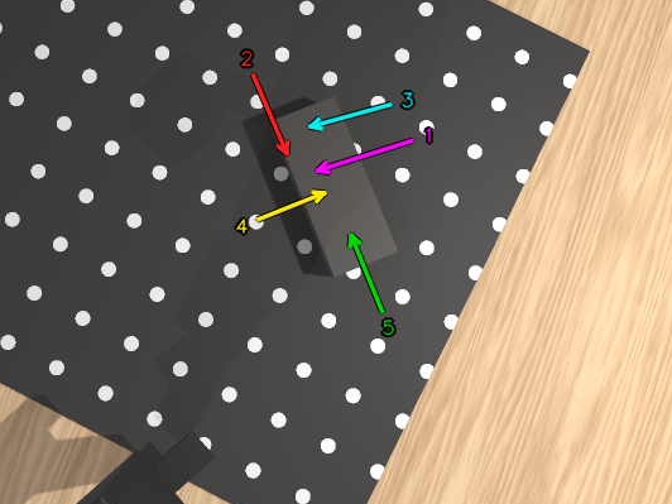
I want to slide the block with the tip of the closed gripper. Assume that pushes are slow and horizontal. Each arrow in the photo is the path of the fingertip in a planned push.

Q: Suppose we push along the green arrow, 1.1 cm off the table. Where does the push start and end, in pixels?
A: From (382, 311) to (351, 235)

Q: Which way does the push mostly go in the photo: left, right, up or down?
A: up

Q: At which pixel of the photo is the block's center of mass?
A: (332, 188)

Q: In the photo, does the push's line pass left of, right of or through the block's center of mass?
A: Through it

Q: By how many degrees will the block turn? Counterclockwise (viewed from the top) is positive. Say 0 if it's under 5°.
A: 0
